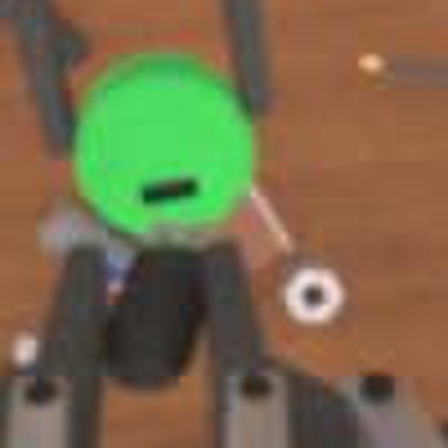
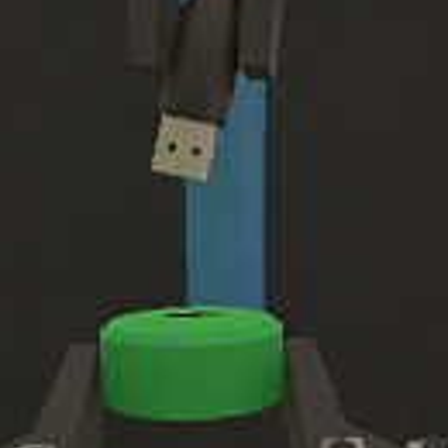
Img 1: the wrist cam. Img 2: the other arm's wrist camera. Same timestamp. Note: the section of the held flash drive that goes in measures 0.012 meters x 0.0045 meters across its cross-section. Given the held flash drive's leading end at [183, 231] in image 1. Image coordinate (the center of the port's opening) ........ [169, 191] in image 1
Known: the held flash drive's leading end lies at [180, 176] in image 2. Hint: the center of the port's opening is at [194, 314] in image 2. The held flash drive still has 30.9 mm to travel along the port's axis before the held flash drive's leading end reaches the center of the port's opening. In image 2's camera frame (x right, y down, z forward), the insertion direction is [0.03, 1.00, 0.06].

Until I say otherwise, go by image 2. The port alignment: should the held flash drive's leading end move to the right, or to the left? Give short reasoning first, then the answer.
Leading end at [180, 176], port at [194, 314]
Gap along the axis ≈ 30.9 mm
Pushed straight in, it lands at [185, 320]
Its miss has a component of 9.6 px to the left
Scale that way ≈ 4.53 px/mm
Offset = 9.6 / 4.53 = 2.1 mm
So: Right
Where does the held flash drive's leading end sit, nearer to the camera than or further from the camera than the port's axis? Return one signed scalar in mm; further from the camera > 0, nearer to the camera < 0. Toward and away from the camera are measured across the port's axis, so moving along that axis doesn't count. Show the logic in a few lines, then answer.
Image 2: leading end at [180, 176], port at [194, 314]
Image 1: leading end at [183, 231], port at [169, 191]
Let g be the gap along the axis, d the offset away from image 2's camera, and s the offset to the right in image 2
s ≈ -2.1 mm
In image 2 it looks 29.4 mm out along the axis: 0.99 g + 0.16 d = 29.4
In image 1 it looks 7.7 mm out along the axis: 0.46 g + 0.88 d + 0.08 s = 7.7
Solving: g = 30.9 mm, d = -7.2 mm
So: -7.2
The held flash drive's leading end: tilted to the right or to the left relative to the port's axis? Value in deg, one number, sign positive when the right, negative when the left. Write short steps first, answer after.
Leading end at [180, 176]
30 mm back along its center line: [210, 37]
If it were straight, that would be at [175, 34]
The difference has a component of 34.2 px to the right
At about 4.74 px/mm, that's 34.2 / 4.74 = 7.2 mm
Its back end leans asin(7.2 / 30) = 14° that way, so its leading end points to the left
So: -14
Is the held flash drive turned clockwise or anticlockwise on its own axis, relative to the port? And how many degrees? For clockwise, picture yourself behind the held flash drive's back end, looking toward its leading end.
Clockwise, 9°
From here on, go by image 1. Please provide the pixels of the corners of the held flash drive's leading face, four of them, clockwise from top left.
[151, 218], [214, 222], [215, 243], [151, 239]
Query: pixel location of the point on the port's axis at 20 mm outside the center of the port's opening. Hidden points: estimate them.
[175, 237]
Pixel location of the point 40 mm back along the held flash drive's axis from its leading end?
[139, 373]
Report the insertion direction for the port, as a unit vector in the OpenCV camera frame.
[-0.07, -0.36, 0.93]
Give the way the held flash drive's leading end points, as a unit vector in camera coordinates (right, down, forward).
[0.16, -0.39, 0.90]
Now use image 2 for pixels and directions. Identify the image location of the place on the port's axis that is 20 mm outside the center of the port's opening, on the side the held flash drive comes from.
[191, 226]
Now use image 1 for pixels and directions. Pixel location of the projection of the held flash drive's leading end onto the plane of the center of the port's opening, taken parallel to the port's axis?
[171, 159]
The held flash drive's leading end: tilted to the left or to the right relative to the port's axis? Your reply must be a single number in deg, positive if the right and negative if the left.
14
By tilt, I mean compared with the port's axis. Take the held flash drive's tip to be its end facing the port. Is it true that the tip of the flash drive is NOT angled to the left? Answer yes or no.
yes
